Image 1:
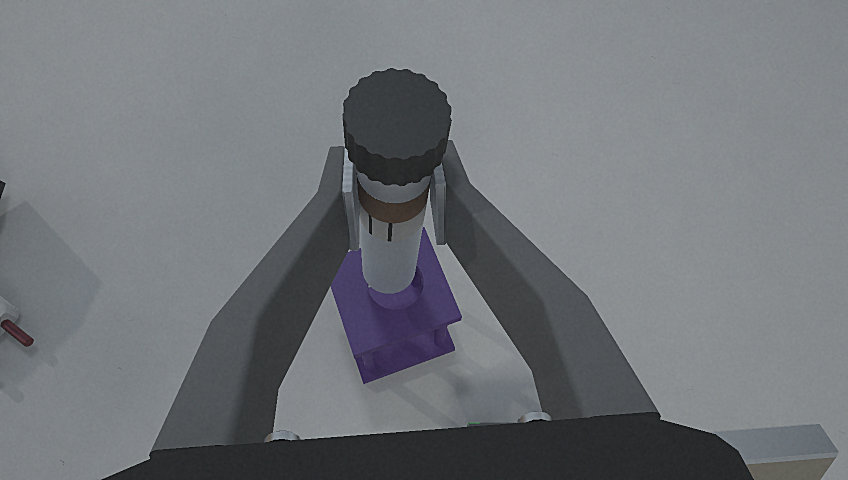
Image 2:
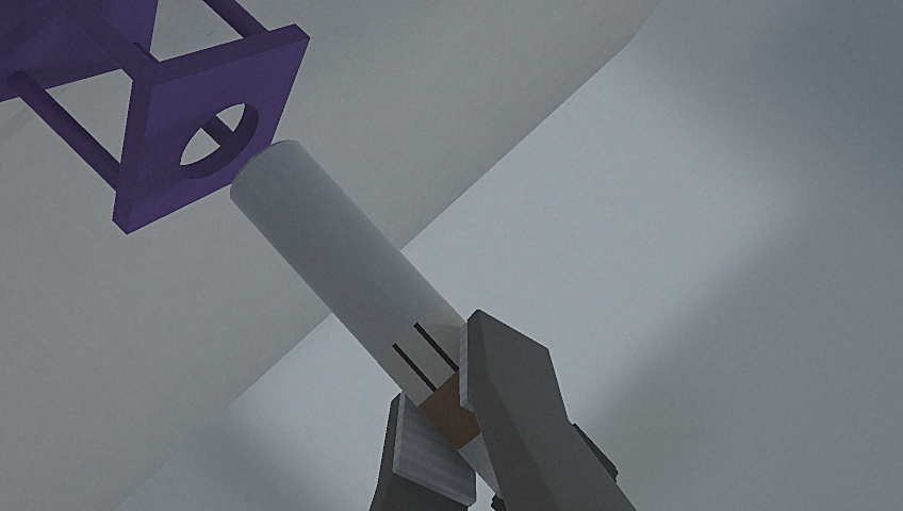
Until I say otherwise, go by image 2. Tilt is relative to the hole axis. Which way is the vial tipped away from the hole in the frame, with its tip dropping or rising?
rising

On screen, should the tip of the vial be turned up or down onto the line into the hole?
down

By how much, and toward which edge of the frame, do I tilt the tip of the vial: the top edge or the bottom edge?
4° toward the bottom edge

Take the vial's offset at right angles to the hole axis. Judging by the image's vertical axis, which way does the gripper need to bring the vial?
Down
